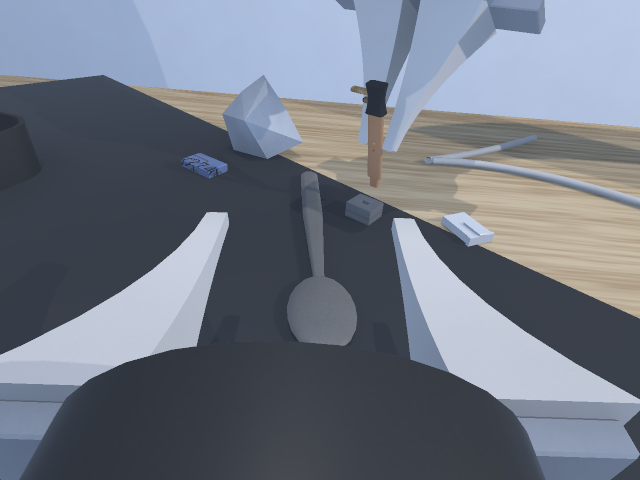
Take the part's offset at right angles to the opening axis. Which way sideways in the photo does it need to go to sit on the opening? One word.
left

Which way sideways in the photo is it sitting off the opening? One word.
right

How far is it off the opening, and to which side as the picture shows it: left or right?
3.7 mm to the right

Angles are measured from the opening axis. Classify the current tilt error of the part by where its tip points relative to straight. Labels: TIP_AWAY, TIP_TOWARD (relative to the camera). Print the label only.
TIP_AWAY

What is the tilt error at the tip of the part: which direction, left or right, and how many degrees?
Right, 6°

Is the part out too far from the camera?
Yes

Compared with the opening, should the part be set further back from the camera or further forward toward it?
Further forward

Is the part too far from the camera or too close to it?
Too far from the camera, by 5.1 mm.
